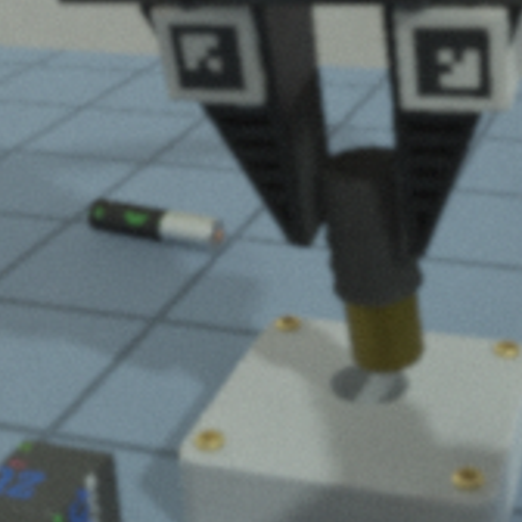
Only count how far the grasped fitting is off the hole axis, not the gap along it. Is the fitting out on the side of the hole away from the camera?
No
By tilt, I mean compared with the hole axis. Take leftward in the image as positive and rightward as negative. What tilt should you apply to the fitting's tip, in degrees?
7°
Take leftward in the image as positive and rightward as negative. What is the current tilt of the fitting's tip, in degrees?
-7°
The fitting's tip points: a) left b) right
b
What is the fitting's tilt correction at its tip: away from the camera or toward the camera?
The tip needs 4° toward the camera.
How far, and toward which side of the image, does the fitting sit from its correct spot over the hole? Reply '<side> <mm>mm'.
right 4mm
